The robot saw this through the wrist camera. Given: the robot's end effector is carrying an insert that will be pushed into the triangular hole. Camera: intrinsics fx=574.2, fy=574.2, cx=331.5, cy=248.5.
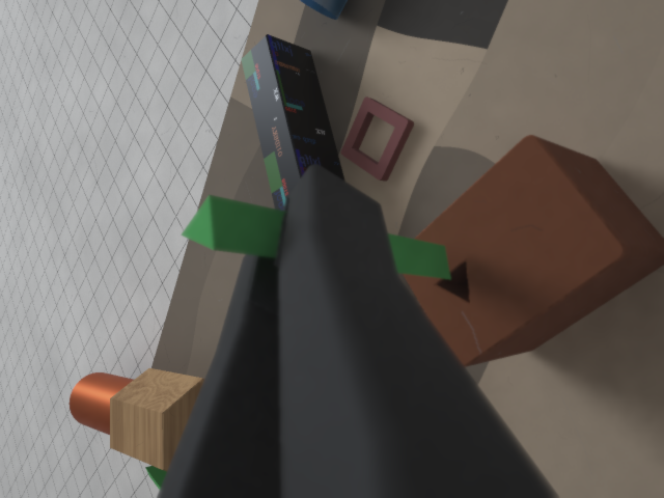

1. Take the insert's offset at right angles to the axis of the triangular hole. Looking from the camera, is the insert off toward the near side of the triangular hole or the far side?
Far side

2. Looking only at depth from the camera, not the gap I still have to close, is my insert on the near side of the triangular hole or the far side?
It's on the far side.

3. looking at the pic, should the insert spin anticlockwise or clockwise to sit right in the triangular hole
clockwise

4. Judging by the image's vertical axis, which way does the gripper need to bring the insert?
Down

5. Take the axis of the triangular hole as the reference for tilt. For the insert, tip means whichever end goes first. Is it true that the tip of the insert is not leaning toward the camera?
Yes

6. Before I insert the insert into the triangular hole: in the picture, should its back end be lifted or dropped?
Dropped

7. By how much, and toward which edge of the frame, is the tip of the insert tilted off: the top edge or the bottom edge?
4° toward the bottom edge
